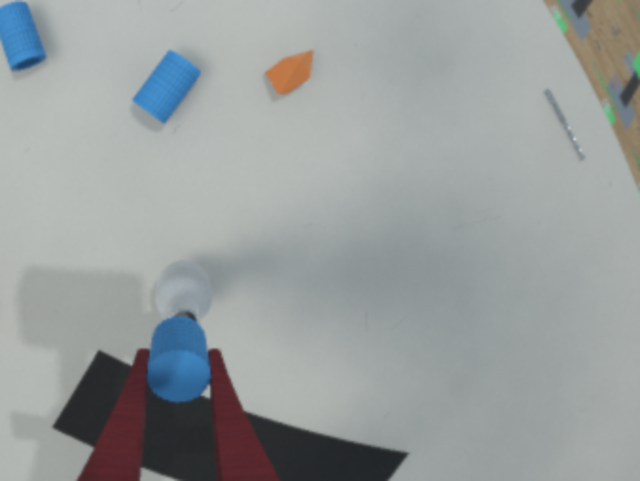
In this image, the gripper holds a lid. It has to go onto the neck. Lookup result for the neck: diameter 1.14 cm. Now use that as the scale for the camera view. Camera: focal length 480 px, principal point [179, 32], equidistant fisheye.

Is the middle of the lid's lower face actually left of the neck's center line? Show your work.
Leading end at [178, 339], neck at [184, 322]
Gap along the axis ≈ 16.6 mm
Pushed straight on, it lands at [178, 322]
Its miss has a component of 5.8 px left
Scale that way ≈ 2.64 px/mm
Offset = 5.8 / 2.64 = 2.2 mm
Final answer: Yes

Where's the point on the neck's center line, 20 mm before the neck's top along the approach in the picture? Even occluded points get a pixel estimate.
[185, 342]

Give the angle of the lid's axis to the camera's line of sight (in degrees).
24 degrees

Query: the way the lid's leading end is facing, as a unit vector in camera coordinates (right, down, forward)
[0.00, 0.22, 0.98]
